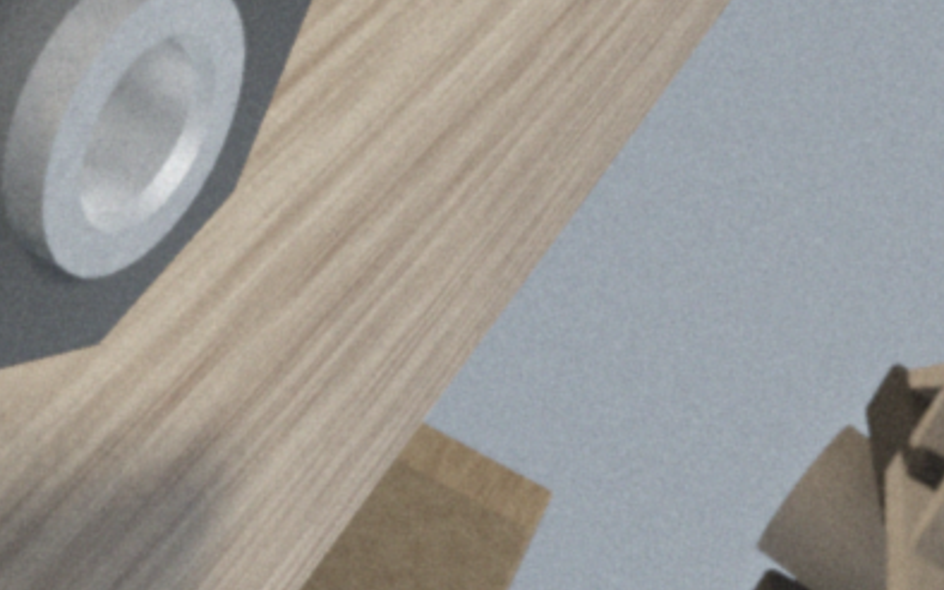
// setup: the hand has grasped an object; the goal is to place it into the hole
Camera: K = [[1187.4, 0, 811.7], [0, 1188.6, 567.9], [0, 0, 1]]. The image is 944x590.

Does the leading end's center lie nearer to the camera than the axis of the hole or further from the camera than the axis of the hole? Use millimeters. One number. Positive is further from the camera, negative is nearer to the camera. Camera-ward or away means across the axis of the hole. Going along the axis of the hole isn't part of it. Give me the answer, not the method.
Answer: 3.5

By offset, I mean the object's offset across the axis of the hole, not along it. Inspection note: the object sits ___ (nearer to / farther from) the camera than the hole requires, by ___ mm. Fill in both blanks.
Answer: Farther from, 3.5 mm

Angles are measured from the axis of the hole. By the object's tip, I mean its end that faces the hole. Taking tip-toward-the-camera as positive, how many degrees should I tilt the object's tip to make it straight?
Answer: 13 degrees

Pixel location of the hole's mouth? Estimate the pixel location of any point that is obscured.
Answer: (152, 135)

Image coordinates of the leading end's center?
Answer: (803, 486)

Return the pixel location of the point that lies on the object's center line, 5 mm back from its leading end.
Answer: (843, 517)

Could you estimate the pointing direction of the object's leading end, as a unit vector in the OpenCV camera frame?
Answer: [-0.79, -0.61, 0.05]

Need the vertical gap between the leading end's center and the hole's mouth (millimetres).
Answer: 65.0 mm

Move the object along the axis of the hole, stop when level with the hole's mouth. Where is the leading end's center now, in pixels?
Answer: (173, 134)

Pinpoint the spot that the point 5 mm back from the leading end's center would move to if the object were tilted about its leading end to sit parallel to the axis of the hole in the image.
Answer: (847, 511)

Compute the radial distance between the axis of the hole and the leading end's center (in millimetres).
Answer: 3.6 mm
